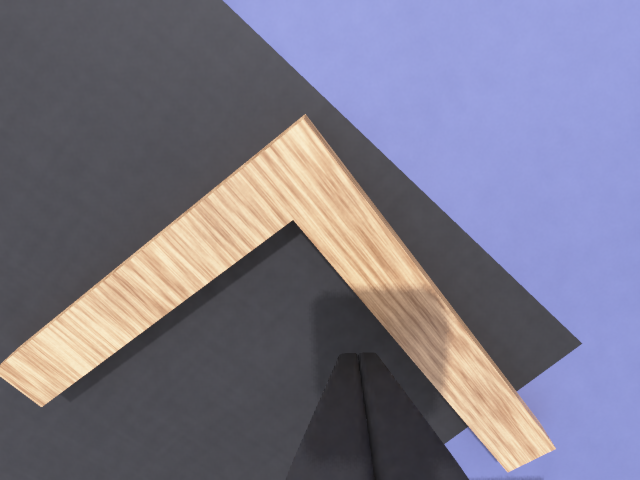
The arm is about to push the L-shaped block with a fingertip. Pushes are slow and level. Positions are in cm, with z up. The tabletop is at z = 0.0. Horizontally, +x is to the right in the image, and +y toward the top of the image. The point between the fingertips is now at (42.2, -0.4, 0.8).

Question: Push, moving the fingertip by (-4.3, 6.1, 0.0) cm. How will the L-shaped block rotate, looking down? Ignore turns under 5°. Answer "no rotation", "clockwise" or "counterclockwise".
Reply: no rotation

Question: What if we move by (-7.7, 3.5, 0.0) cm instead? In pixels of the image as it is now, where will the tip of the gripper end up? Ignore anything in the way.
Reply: (111, 268)
